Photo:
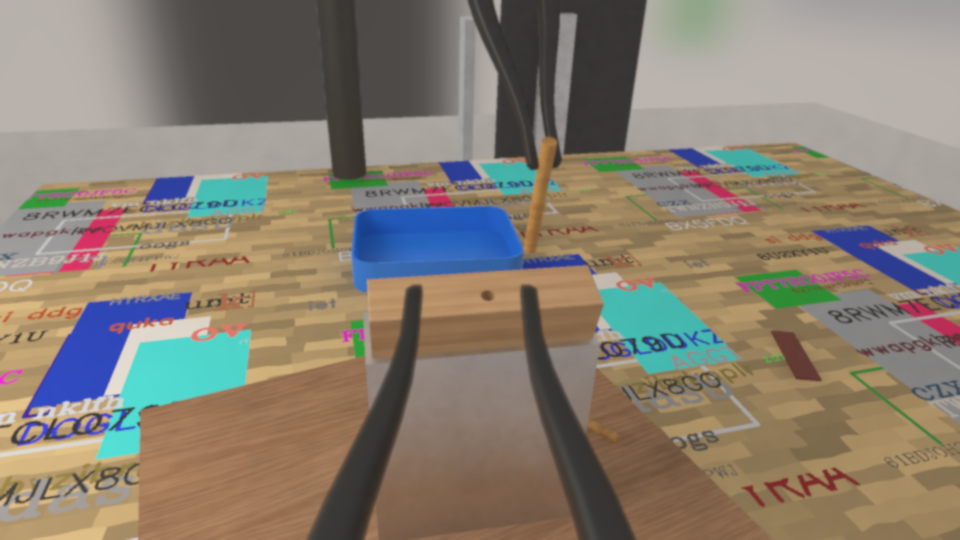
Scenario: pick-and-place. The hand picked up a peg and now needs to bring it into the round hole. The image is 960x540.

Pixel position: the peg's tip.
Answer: (530, 248)
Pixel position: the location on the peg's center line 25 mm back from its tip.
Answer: (537, 207)
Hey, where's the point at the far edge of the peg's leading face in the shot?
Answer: (530, 244)
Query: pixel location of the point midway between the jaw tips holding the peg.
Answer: (545, 167)
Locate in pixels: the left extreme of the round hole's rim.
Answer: (480, 294)
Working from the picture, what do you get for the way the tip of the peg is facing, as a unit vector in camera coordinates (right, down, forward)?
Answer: [-0.07, 0.70, 0.71]
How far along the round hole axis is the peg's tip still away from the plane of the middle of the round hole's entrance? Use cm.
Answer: 0.74 cm
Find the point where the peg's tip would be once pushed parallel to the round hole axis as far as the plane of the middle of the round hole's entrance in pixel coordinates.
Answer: (527, 260)
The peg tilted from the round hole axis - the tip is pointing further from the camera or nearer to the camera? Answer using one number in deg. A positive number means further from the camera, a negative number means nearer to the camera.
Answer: +1
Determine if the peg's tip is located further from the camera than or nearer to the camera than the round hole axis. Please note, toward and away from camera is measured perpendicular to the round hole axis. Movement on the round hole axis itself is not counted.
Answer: Further
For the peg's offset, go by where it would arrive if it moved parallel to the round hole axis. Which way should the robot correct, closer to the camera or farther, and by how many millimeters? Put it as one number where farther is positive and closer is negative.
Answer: -27.4 mm
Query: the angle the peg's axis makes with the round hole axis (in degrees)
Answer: 1
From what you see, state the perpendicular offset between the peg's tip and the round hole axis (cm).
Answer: 3.16
